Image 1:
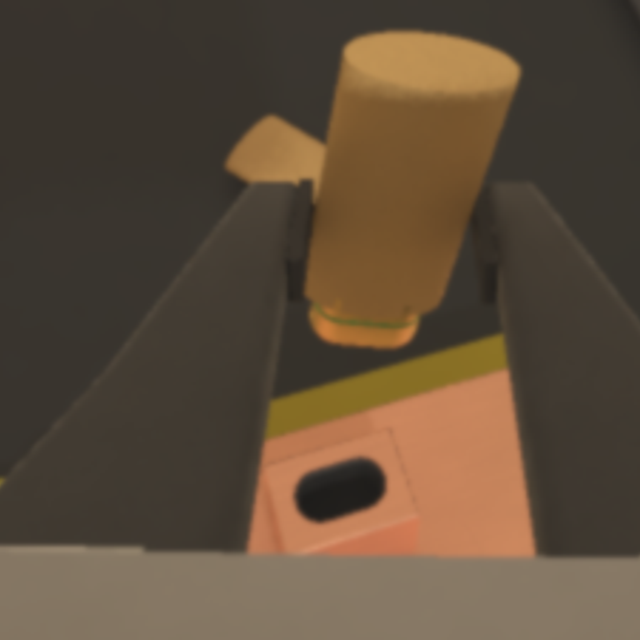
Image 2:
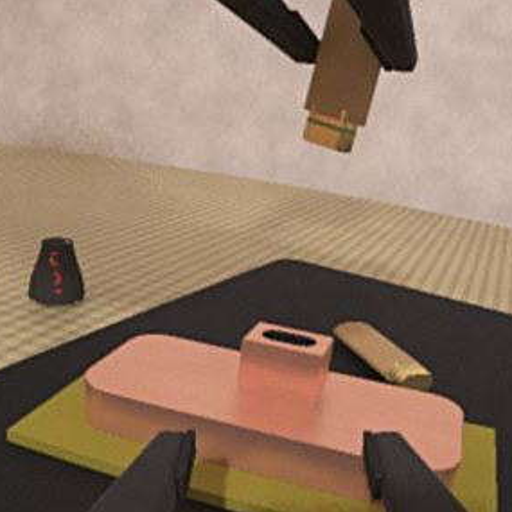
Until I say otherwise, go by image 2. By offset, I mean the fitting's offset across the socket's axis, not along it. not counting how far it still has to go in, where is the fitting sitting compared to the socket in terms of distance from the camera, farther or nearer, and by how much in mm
nearer, 0.9 mm

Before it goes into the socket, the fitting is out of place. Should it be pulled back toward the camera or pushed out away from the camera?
Pushed out

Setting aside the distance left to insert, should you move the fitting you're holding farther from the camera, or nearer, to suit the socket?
Farther

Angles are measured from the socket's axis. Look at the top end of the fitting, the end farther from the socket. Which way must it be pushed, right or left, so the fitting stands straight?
Left

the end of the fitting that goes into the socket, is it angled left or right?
left

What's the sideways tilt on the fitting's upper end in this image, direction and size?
Right, 7°

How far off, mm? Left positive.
-3.2 mm

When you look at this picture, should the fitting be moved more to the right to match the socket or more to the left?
left

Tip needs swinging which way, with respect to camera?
Toward the camera.

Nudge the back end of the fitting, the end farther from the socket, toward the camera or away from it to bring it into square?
Away from it

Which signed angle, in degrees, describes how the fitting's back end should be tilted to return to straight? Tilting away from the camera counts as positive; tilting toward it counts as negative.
+2°
